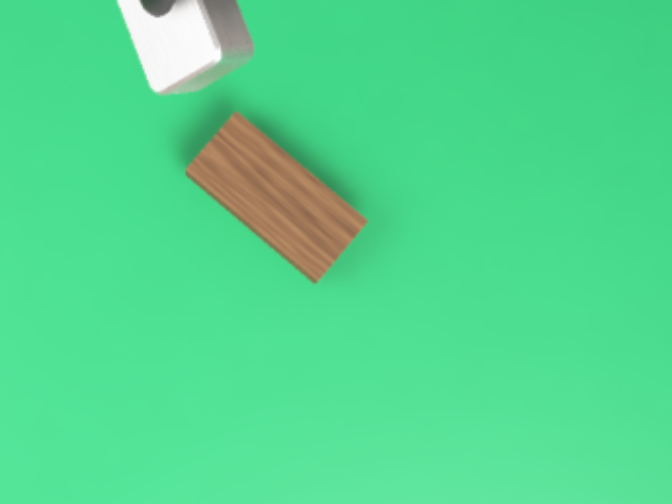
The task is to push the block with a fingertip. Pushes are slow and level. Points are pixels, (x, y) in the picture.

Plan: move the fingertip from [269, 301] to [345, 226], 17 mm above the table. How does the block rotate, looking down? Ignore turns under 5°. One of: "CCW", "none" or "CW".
CCW
